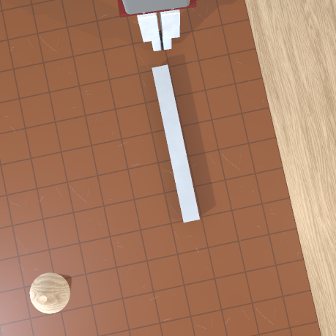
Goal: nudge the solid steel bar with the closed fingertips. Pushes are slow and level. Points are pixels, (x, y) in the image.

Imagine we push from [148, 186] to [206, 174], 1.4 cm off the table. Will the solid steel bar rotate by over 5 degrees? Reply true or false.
true
